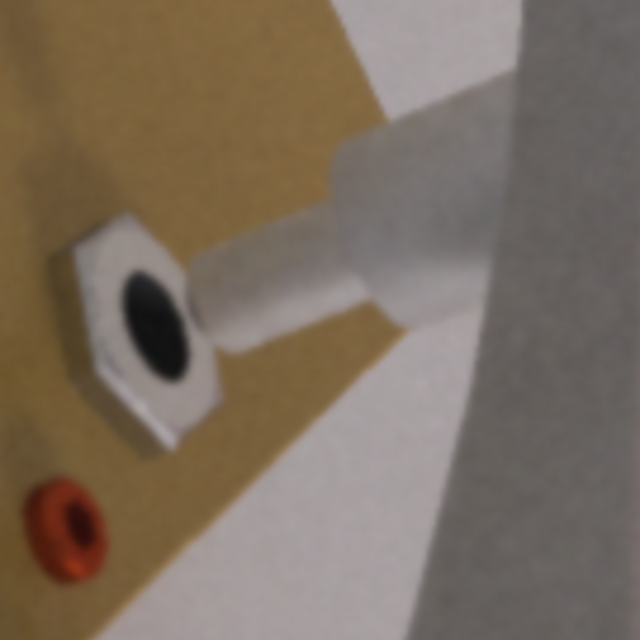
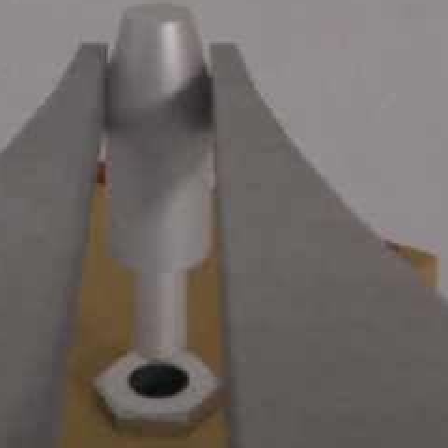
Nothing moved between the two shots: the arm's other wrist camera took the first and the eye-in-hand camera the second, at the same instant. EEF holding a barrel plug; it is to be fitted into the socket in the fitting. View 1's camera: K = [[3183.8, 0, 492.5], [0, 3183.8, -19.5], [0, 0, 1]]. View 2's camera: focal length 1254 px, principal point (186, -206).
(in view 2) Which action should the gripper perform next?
It's lined up and straight, so slide it straight in.
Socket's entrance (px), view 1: (155, 326)
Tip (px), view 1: (206, 307)
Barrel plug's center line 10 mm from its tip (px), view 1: (369, 240)
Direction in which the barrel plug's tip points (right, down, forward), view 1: [-0.86, 0.37, 0.36]
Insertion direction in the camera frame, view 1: [-0.86, 0.38, 0.35]
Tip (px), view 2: (158, 351)
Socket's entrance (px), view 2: (158, 380)
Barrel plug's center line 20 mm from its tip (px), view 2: (158, 159)
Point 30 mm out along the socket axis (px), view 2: (157, 92)
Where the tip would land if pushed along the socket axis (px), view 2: (158, 381)
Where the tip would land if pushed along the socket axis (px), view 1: (155, 328)
